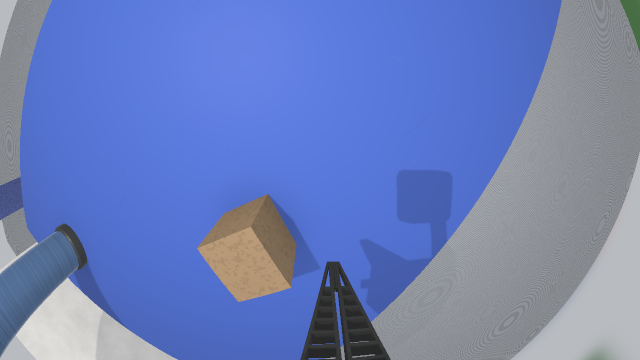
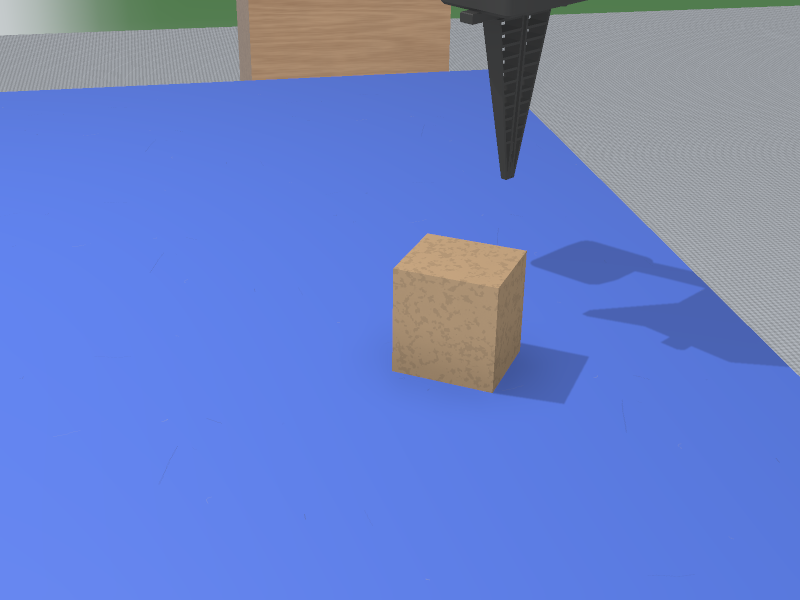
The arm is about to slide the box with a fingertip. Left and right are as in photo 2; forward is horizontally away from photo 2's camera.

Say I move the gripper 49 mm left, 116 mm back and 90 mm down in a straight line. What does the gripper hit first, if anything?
The box
